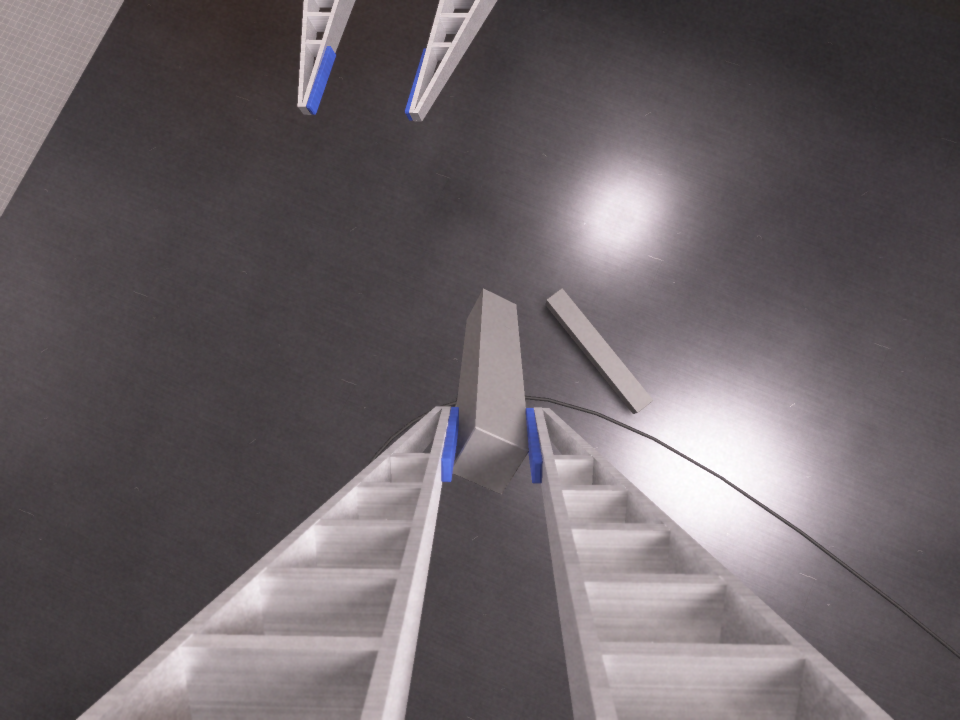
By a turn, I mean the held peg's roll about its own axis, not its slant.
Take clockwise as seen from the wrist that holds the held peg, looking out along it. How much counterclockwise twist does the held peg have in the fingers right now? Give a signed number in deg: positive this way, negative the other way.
-27

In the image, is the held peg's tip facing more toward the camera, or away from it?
away

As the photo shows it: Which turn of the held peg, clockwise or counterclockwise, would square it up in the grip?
counterclockwise
